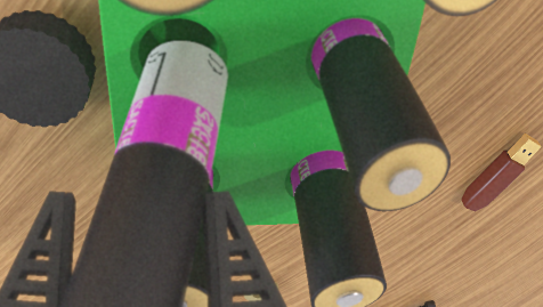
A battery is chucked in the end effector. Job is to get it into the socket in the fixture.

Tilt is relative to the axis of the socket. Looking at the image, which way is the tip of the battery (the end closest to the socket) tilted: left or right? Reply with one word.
right

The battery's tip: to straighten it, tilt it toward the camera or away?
Away, by 10.3°.

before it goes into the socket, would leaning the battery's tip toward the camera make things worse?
yes

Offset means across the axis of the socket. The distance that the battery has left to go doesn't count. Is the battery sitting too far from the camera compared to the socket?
Yes

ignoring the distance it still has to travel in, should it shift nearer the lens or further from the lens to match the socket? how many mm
nearer the lens, 0.8 mm

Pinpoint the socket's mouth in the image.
(178, 58)

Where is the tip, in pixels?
(186, 71)

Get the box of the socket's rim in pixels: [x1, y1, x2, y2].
[137, 22, 219, 91]

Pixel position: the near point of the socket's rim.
(179, 22)

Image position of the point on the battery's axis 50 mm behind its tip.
(138, 250)

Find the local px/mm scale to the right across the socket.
3.8

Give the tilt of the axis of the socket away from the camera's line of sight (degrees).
33.2°

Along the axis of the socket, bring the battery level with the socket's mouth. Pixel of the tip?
(187, 61)

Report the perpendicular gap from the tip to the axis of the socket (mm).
2.4 mm
